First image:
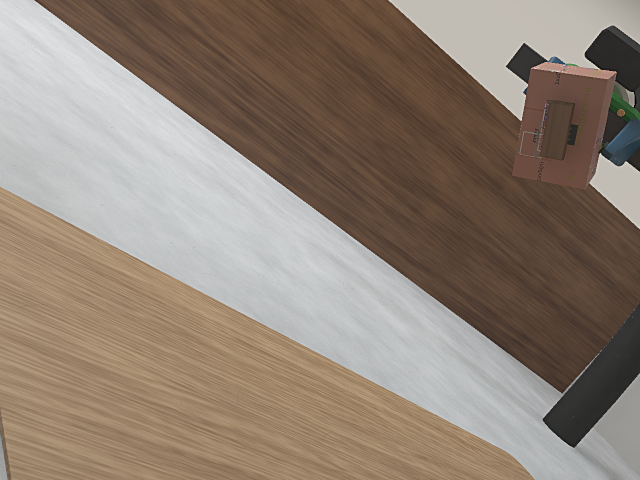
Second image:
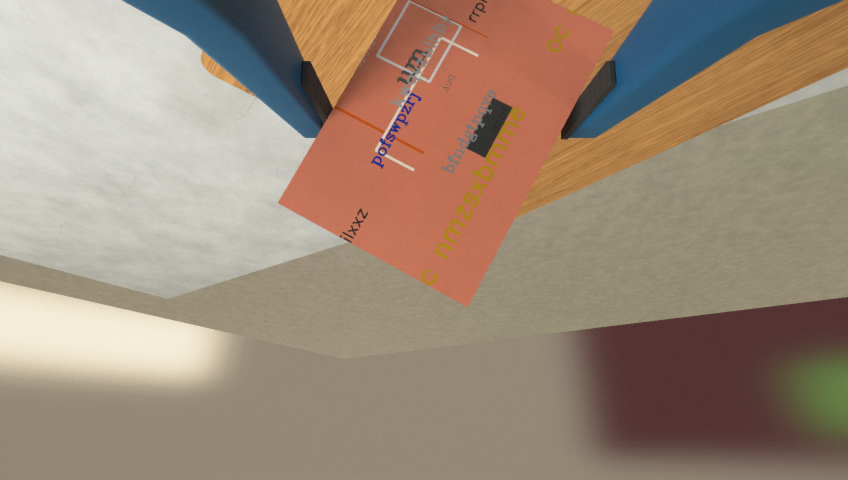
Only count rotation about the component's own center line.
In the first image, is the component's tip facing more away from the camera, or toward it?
Toward

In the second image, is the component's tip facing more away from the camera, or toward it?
Away

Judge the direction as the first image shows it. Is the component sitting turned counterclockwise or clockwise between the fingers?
Counterclockwise

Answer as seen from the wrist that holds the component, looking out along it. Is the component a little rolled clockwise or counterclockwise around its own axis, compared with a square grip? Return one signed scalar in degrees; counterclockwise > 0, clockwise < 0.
-29

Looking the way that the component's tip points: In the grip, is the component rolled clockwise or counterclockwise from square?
Clockwise
